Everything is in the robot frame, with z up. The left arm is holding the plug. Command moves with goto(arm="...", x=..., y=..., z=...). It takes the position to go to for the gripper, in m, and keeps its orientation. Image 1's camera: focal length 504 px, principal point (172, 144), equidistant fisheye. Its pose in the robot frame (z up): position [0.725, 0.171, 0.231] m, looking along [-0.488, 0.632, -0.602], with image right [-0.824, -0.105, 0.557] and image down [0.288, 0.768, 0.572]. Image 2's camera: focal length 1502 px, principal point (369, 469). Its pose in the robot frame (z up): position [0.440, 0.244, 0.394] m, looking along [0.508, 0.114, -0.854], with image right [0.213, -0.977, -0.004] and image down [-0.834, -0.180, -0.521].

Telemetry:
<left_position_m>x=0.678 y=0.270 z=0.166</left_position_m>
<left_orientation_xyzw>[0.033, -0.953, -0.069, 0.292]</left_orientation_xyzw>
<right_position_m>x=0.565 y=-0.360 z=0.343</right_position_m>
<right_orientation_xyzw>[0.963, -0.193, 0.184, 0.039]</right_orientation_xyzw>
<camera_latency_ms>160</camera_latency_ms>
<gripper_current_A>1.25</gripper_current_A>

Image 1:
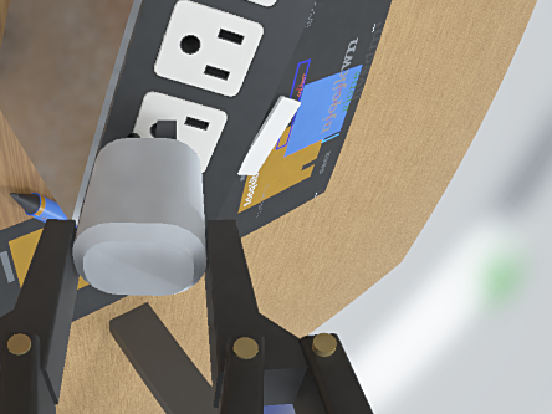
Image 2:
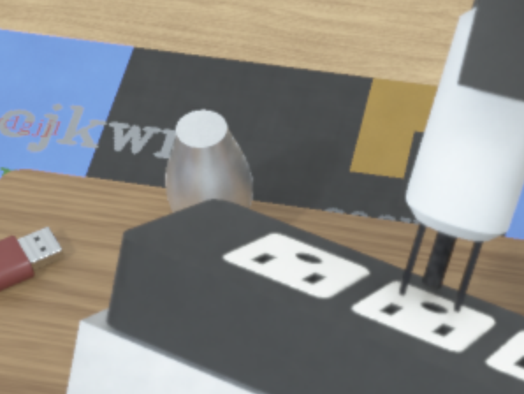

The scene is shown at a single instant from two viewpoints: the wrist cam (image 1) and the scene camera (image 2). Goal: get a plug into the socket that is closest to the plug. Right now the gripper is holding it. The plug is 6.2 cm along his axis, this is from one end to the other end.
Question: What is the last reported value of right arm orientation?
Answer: [0.963, -0.193, 0.184, 0.039]
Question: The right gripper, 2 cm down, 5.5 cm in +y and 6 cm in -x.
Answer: goto(arm="right", x=0.505, y=-0.305, z=0.323)
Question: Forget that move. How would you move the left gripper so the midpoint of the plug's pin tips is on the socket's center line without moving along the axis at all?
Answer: goto(arm="left", x=0.671, y=0.269, z=0.171)
